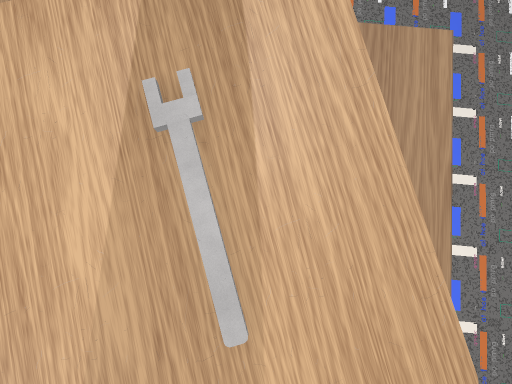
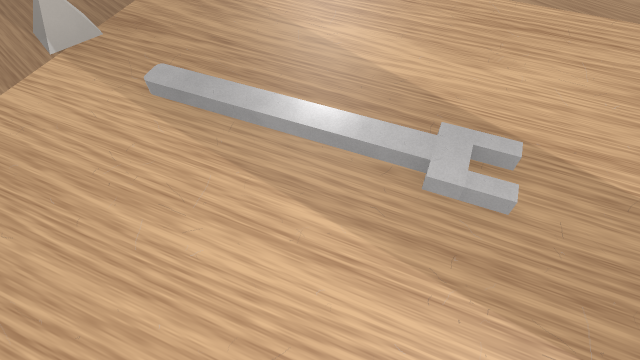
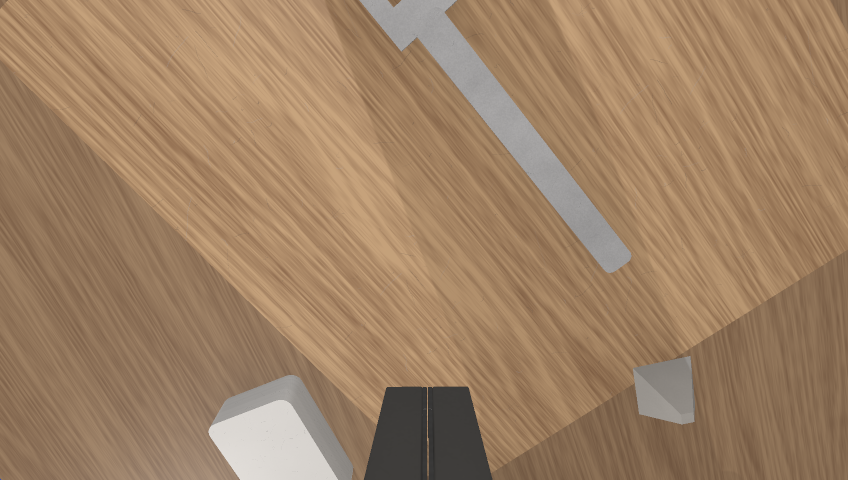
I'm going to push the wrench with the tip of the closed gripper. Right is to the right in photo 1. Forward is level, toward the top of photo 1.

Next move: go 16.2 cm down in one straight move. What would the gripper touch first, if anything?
Nothing
